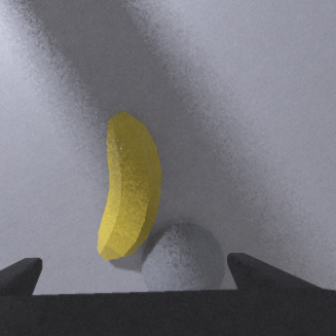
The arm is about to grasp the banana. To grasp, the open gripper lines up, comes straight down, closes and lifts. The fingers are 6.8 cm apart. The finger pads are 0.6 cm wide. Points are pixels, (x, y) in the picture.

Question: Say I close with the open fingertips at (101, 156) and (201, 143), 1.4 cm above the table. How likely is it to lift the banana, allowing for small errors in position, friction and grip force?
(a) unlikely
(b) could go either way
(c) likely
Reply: b
